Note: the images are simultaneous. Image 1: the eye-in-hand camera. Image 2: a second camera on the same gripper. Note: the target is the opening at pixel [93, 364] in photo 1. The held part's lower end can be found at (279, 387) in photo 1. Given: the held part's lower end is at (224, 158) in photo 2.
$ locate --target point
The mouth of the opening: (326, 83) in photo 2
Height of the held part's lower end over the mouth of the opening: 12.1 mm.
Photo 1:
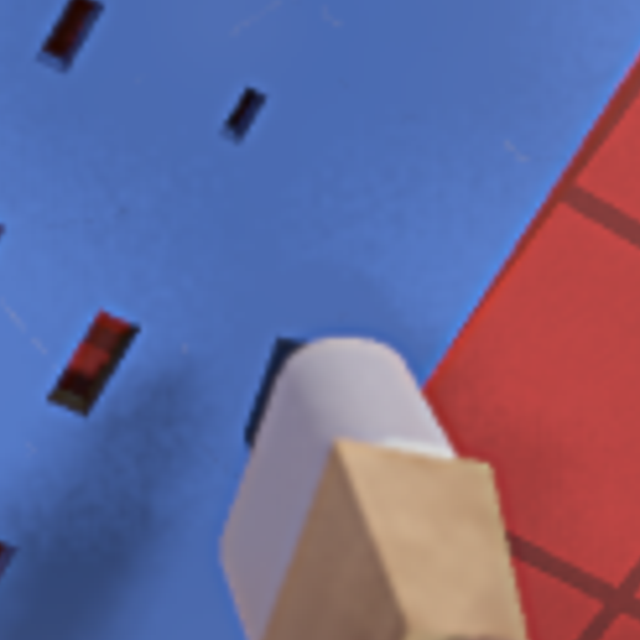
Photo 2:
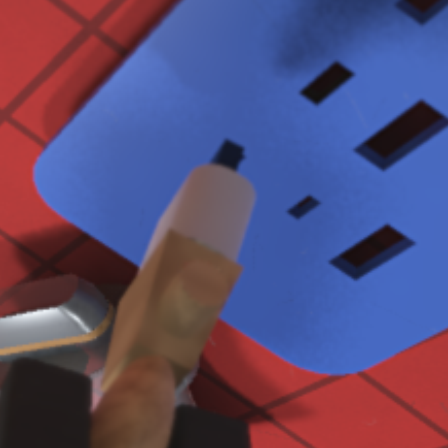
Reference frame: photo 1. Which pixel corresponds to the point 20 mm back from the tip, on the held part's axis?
(365, 586)

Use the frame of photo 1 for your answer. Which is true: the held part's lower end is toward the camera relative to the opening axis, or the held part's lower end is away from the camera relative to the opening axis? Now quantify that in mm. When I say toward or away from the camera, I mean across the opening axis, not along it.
toward, 2.4 mm

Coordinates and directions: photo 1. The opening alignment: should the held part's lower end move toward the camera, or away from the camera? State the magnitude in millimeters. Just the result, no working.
away, 2.4 mm

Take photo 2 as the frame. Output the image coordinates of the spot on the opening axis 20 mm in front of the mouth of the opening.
(305, 201)

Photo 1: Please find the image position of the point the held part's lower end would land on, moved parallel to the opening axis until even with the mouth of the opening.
(249, 291)

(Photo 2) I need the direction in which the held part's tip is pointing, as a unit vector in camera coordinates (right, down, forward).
[0.35, -0.62, 0.70]

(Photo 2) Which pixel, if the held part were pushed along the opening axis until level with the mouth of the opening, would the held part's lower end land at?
(241, 93)

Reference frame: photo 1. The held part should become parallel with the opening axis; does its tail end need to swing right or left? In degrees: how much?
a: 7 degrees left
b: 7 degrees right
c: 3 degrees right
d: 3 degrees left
d

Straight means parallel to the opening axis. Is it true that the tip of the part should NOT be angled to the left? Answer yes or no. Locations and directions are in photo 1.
yes

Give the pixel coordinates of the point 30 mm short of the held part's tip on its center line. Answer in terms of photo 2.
(149, 366)

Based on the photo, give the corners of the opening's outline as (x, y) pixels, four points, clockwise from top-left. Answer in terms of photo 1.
(99, 309), (141, 327), (87, 418), (44, 400)

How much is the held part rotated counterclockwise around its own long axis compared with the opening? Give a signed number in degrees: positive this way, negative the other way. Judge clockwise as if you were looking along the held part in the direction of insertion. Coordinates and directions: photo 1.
12

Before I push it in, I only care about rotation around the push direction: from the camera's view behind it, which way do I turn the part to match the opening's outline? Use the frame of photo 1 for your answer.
Clockwise
